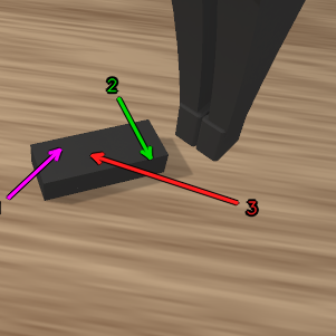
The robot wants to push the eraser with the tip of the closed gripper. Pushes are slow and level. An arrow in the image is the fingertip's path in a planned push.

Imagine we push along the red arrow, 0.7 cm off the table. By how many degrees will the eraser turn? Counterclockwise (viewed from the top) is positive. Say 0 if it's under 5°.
27
